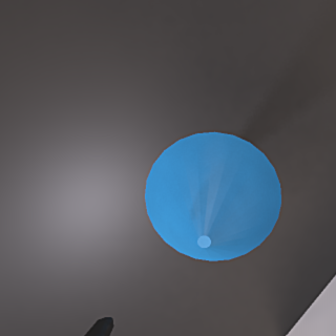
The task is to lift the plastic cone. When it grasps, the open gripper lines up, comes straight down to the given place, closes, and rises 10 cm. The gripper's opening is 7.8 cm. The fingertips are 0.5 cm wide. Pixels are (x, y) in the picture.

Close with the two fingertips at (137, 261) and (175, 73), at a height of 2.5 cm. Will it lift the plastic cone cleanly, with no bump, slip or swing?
No
